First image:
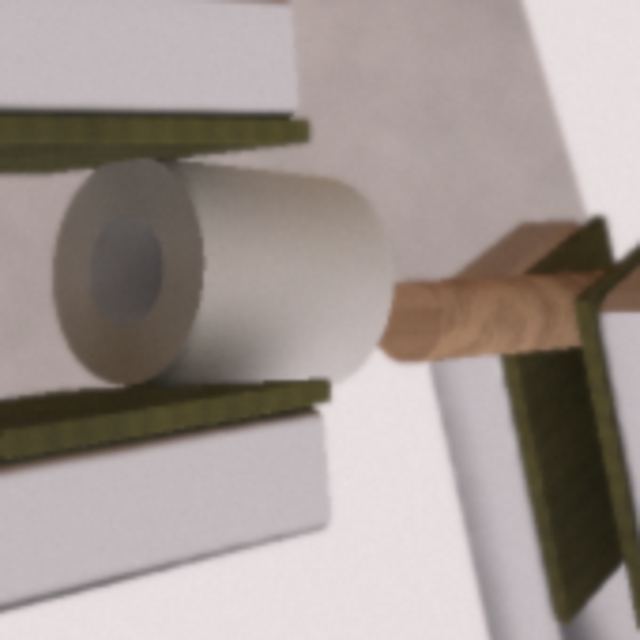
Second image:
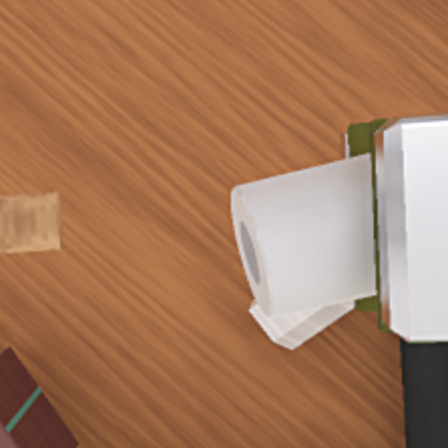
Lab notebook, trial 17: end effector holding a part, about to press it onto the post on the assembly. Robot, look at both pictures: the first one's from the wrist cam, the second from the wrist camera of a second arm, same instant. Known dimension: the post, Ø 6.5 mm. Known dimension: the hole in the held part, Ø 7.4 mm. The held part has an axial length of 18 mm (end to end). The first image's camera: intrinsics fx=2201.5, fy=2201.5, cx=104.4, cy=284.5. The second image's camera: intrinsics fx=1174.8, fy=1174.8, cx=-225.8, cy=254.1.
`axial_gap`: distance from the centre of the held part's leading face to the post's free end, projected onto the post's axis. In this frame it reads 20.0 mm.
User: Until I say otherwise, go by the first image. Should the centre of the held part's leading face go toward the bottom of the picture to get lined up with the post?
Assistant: yes

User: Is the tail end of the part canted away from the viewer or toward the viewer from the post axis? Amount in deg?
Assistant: 10° away

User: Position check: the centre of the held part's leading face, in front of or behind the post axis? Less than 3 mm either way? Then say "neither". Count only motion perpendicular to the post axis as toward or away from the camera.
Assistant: in front

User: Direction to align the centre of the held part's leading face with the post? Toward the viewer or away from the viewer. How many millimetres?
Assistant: 5.1 mm away

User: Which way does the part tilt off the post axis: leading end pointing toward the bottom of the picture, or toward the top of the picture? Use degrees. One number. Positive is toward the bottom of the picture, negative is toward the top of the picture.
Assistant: 5

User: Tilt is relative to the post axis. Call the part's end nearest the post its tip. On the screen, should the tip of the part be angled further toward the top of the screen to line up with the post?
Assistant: Yes

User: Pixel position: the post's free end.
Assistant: (406, 322)

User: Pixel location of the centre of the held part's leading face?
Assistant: (316, 283)

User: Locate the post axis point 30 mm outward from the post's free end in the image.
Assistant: (175, 340)

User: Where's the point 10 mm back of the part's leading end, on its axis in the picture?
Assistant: (213, 276)

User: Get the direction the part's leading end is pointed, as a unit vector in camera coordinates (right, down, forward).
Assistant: [0.76, 0.05, 0.65]

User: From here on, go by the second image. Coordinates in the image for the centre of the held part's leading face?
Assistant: (249, 252)

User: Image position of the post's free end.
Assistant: (59, 220)

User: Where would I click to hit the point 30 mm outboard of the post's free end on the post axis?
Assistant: (351, 201)

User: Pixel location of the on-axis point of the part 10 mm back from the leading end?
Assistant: (344, 230)

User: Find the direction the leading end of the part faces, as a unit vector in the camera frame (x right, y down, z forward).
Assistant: [-0.94, 0.24, 0.23]

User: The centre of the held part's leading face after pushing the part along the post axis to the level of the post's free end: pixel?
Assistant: (64, 263)

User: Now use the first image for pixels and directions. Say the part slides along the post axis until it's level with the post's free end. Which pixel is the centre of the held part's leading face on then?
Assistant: (460, 276)

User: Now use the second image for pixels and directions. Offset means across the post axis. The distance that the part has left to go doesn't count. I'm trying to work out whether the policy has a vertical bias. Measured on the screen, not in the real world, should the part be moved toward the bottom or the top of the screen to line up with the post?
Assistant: Top

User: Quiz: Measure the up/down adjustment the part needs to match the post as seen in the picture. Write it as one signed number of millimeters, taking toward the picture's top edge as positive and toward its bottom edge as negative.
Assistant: +4.9 mm
